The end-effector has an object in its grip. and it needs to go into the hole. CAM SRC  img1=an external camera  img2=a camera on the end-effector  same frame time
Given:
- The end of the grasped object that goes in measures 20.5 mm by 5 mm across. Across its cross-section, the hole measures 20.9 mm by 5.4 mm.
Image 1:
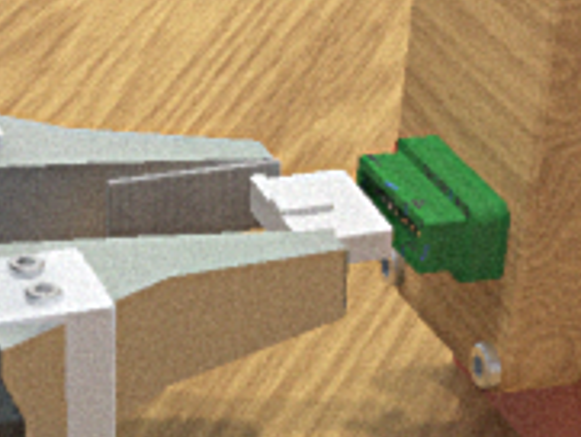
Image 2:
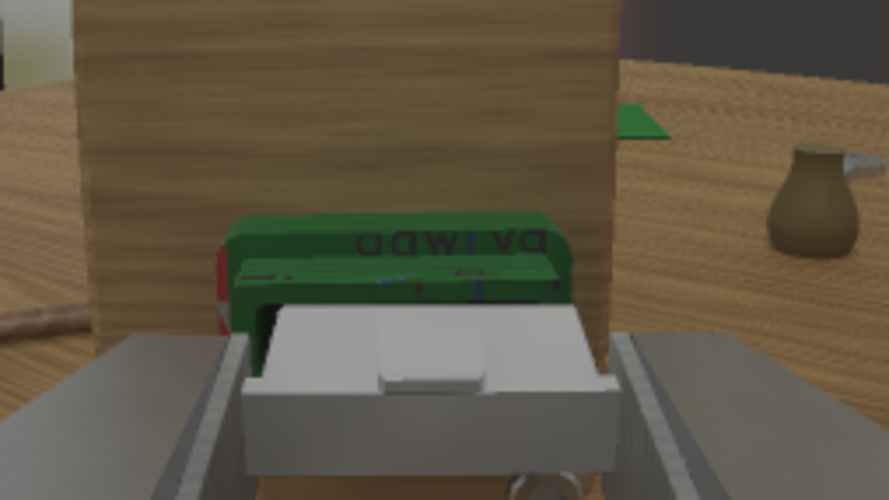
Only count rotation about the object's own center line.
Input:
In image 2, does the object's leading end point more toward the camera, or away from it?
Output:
Away
